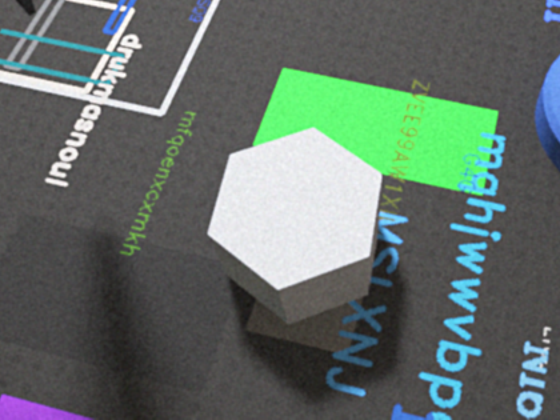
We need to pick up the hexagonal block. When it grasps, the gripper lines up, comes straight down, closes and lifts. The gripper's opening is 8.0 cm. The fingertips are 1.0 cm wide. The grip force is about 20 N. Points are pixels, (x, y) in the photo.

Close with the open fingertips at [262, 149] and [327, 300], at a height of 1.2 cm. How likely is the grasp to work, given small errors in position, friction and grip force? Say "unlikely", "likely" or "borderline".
borderline
